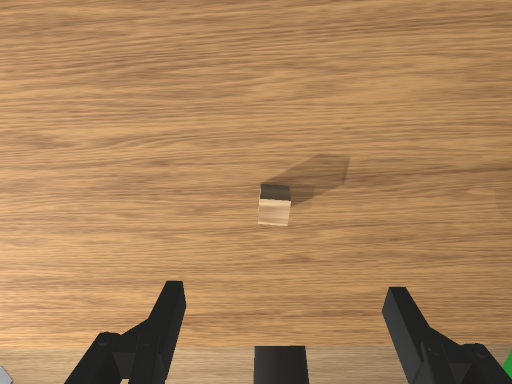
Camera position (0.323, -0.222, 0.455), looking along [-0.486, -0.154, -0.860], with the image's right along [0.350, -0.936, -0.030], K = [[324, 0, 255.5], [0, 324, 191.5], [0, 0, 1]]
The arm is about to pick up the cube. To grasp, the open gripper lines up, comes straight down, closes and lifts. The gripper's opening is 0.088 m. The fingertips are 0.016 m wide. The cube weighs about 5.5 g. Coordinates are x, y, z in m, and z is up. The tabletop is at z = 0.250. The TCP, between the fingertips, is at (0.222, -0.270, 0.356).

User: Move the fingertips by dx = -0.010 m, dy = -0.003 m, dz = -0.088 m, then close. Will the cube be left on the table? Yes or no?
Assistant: No
